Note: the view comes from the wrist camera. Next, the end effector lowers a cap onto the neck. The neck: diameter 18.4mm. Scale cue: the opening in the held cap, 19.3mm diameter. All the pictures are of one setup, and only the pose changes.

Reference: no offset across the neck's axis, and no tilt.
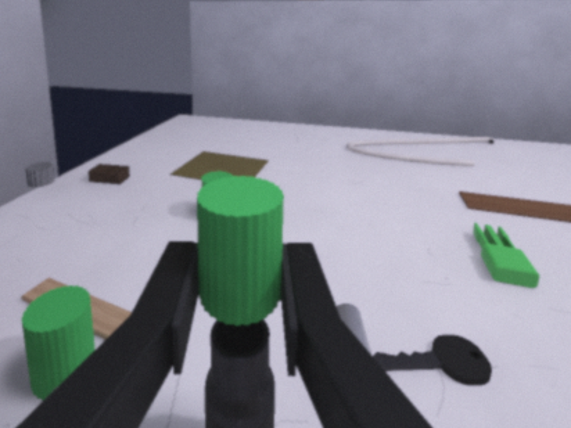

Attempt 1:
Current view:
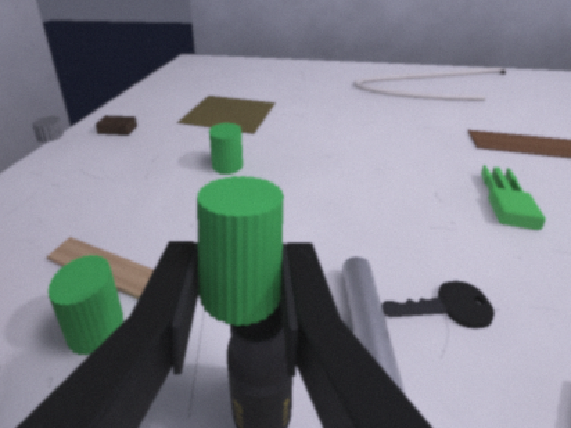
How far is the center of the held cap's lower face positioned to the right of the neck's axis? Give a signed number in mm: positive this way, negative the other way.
-5.1
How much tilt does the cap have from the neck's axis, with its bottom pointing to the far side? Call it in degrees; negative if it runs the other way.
-12
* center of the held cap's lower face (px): [240, 291]
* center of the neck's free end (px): [258, 313]
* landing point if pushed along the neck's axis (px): [242, 316]

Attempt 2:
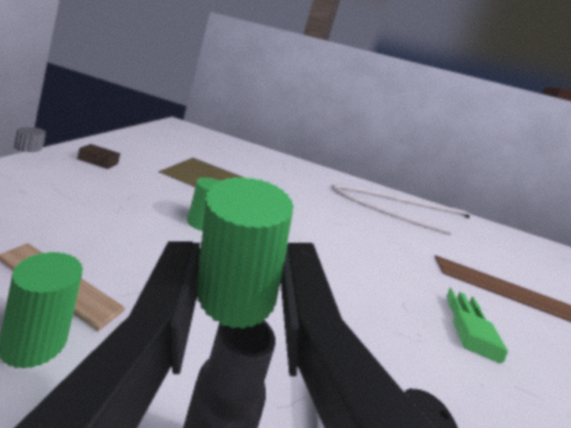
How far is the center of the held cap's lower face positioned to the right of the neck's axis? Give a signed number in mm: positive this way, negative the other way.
-6.4
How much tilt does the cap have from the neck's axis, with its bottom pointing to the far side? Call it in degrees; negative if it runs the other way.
10
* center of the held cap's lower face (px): [237, 291]
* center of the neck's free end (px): [247, 331]
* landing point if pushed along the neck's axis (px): [226, 327]

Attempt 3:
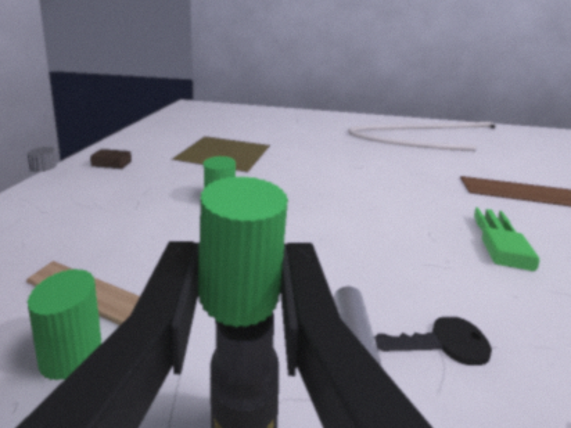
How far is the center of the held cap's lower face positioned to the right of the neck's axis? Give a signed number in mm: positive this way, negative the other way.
-1.8
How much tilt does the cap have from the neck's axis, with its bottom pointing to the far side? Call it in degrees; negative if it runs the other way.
0
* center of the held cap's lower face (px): [239, 291]
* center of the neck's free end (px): [244, 315]
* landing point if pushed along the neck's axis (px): [239, 317]

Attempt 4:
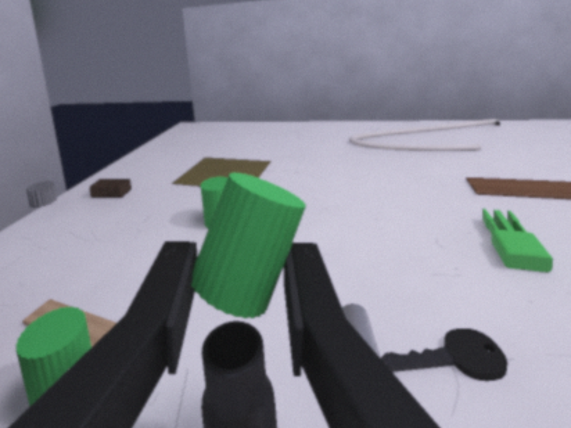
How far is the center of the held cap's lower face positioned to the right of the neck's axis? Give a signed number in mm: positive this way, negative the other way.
0.8
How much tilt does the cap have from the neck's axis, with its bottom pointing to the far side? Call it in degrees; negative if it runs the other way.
-9
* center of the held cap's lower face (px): [229, 289]
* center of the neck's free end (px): [232, 345]
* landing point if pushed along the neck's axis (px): [234, 335]

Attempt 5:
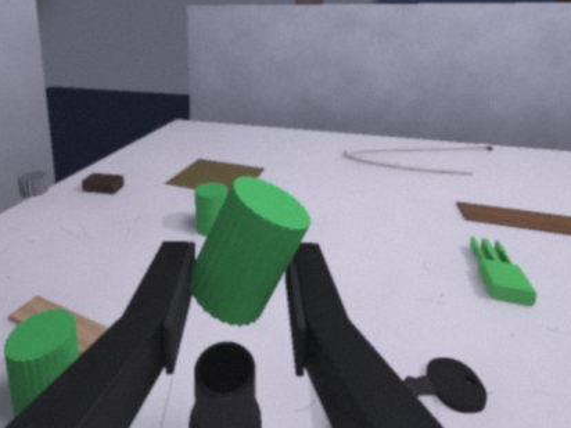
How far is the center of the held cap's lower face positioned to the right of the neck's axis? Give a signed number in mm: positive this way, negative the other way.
0.6
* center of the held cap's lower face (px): [226, 289]
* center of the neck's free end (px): [224, 367]
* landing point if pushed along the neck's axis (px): [226, 352]

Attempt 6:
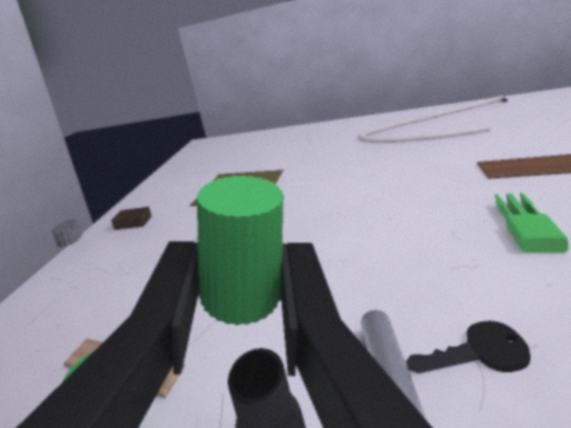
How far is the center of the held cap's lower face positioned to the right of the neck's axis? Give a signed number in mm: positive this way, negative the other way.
1.8
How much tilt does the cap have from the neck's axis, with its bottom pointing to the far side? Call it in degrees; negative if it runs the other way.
4
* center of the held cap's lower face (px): [240, 291]
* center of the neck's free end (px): [255, 373]
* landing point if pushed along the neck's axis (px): [261, 370]
